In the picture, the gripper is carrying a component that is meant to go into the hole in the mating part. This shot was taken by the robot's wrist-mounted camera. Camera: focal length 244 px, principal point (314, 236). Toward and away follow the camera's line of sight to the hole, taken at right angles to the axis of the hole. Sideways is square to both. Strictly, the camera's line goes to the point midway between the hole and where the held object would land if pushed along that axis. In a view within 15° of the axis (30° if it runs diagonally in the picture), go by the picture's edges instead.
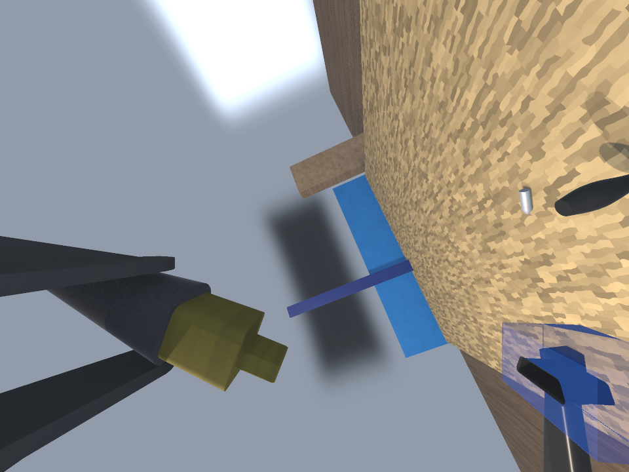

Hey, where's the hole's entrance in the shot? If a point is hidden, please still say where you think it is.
(537, 376)

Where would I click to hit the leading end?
(282, 362)

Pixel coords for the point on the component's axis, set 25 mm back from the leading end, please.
(202, 329)

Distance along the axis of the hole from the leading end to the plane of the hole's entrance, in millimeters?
68.6 mm

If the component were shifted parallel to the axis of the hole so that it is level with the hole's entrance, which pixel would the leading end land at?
(544, 376)

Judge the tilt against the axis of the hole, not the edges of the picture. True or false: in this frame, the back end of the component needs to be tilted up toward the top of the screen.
False

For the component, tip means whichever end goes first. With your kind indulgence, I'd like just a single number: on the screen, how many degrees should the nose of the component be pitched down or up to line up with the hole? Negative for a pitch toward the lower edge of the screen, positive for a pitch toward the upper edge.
+17°

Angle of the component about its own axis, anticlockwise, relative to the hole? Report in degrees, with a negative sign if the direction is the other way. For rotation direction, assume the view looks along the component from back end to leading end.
-1

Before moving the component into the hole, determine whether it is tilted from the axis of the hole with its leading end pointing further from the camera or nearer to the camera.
further

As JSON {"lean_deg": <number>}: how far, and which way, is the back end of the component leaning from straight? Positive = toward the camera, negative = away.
{"lean_deg": 10}
